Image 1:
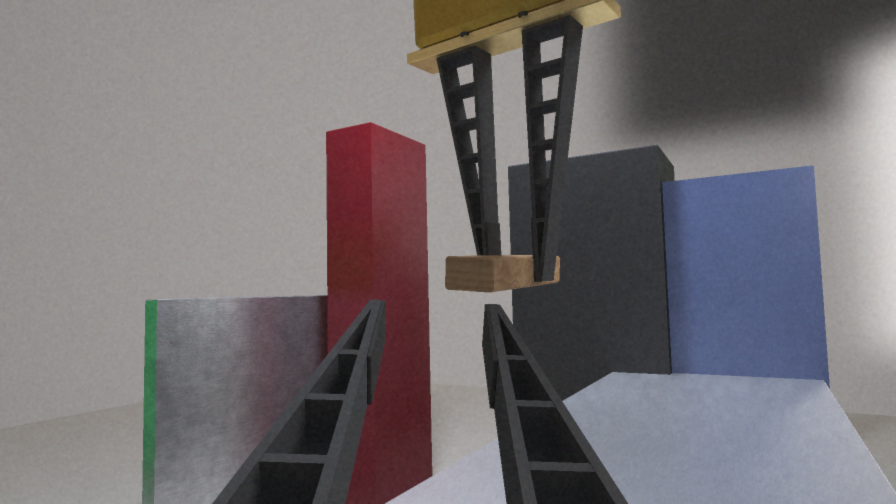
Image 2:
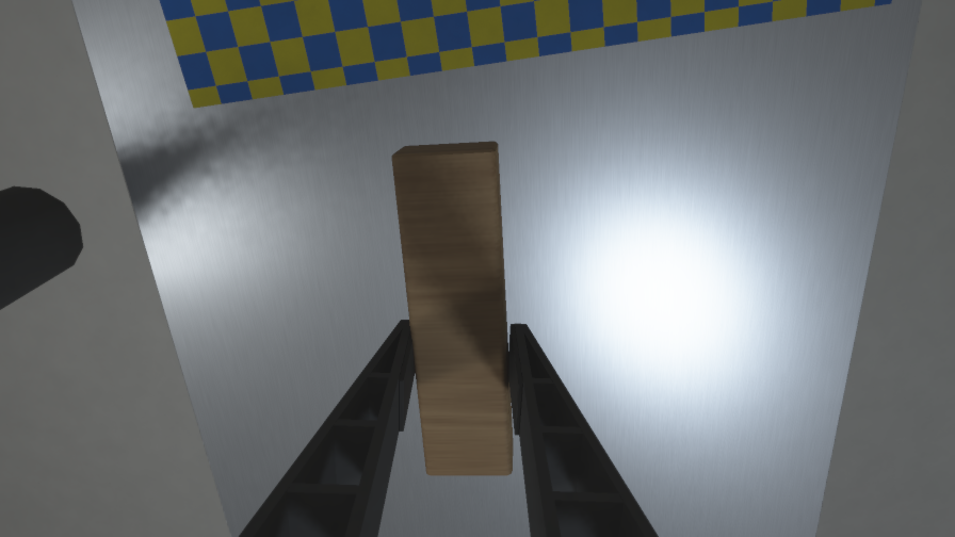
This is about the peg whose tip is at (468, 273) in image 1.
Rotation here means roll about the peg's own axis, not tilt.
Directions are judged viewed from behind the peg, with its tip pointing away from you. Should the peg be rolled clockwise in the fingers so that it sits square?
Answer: yes
